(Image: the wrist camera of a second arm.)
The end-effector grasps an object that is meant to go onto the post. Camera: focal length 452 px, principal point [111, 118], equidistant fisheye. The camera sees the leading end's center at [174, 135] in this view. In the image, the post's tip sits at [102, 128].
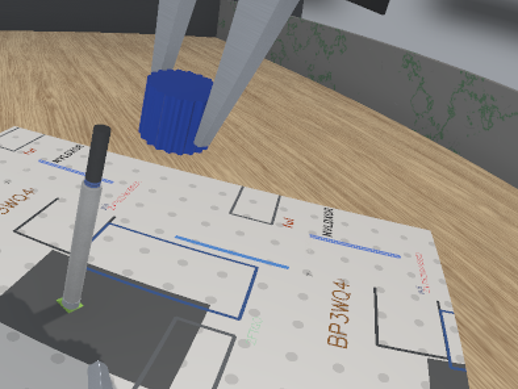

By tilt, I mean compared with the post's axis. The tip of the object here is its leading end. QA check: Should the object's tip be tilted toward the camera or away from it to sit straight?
The tip should be tilted 3° toward the camera.

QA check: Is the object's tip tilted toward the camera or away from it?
The tip is tilted 3° away from the camera.

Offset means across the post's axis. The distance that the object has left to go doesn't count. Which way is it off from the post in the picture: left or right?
Right

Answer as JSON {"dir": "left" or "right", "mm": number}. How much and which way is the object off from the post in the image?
{"dir": "right", "mm": 29.3}

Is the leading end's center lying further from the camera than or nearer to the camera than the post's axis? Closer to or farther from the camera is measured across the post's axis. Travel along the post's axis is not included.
nearer

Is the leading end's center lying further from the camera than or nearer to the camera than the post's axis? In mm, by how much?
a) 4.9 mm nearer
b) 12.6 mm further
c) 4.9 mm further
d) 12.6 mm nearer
d
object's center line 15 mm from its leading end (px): [181, 100]
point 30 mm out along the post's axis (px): [114, 63]
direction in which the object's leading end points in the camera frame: [-0.12, 0.87, 0.48]
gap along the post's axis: 10.8 mm
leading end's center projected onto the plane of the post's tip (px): [168, 158]
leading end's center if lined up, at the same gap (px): [106, 105]
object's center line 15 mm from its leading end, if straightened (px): [183, 100]
